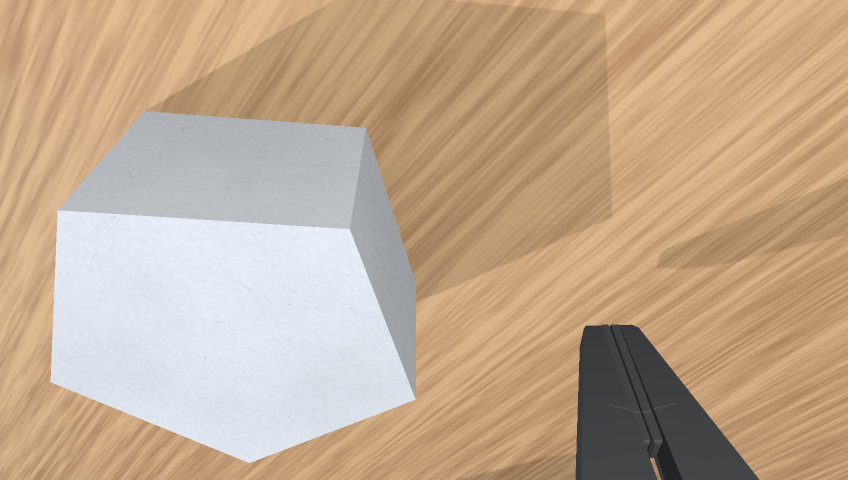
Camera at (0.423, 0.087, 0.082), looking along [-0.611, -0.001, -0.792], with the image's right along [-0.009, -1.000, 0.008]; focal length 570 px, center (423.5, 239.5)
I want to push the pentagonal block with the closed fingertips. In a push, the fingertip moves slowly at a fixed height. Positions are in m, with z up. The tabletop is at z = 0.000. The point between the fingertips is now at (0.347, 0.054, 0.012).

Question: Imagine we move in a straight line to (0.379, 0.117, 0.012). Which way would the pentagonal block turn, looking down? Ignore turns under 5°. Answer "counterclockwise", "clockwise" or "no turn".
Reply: counterclockwise
